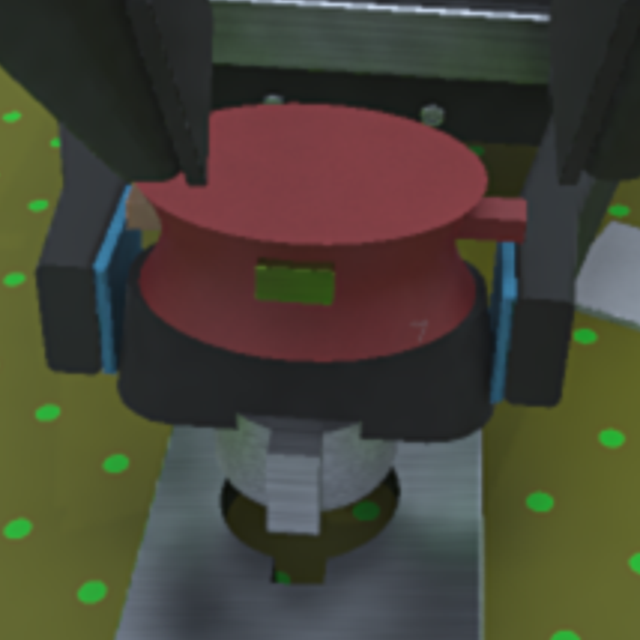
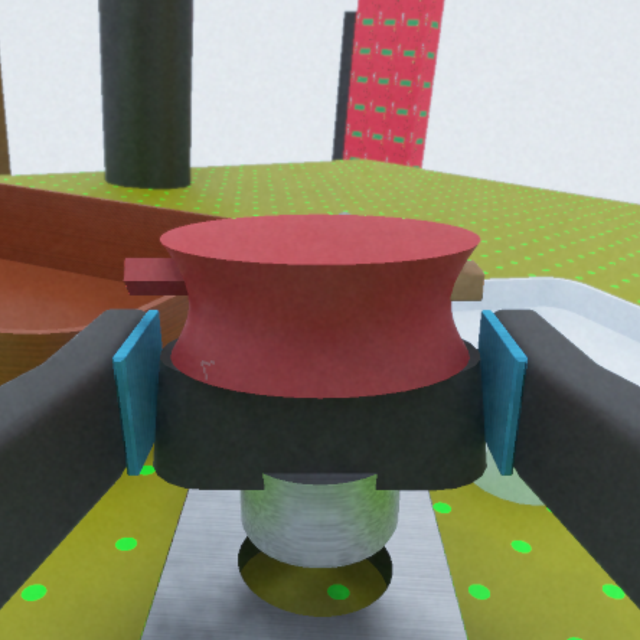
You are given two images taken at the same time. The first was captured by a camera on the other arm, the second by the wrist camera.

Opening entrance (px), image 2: (315, 559)
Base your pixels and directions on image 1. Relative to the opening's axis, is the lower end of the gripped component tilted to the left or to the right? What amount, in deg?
Left, 4°
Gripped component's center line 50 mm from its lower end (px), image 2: (320, 250)
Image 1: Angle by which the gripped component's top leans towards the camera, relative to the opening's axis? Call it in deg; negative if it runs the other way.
1
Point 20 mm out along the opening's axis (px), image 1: (301, 399)
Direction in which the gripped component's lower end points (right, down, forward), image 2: [0.00, 0.92, 0.39]
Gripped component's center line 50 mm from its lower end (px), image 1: (309, 182)
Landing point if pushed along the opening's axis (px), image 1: (309, 492)
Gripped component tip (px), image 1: (305, 449)
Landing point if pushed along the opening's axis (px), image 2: (315, 559)
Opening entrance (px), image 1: (310, 492)
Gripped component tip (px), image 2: (319, 518)
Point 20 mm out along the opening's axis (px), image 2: (324, 469)
